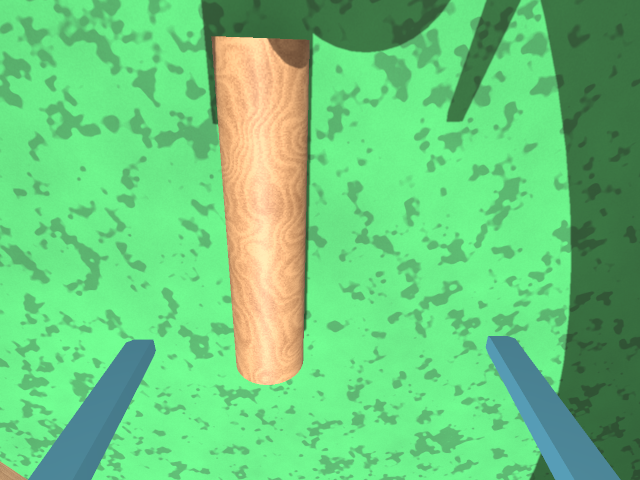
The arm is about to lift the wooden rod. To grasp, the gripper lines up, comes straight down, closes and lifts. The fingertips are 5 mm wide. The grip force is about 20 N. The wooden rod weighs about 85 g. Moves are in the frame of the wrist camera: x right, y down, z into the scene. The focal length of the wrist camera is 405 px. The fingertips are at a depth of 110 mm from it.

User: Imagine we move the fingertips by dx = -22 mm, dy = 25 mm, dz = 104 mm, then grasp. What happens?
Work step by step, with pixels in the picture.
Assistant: Open fingertips: (194, 340) and (364, 338)
Their height above the table: 11 mm
Way in: clear.
The fingers overlap it by 24 mm from their tips.
Width at the pads: 34 mm
Once gripped, the pads press on it head-on.
Weight: about 85 g
Center of mass: (266, 228), 67 mm horizontally from the middle of where it's gripped
The pads can hold that.
Answer: It's held firmly, and lifts cleanly.
